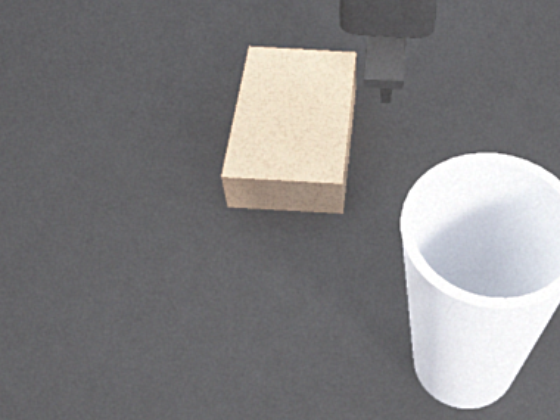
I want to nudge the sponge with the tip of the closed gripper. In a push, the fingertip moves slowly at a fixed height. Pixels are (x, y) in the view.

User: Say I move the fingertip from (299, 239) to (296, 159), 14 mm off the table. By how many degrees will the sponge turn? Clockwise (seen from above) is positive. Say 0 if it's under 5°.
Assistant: 0

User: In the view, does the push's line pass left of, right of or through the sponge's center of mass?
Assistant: Through it

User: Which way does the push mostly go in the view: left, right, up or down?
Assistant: up
